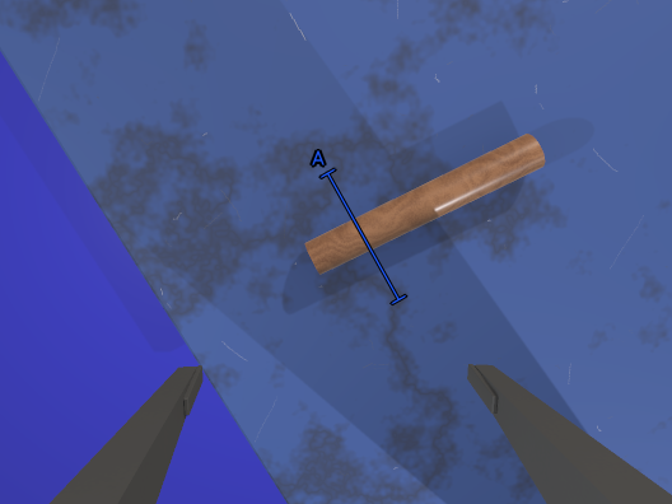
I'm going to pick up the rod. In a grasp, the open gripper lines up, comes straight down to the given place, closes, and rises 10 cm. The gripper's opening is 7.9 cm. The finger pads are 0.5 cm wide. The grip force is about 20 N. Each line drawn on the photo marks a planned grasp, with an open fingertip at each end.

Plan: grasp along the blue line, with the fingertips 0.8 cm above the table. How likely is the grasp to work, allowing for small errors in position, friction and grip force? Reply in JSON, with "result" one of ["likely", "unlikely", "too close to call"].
{"result": "likely"}
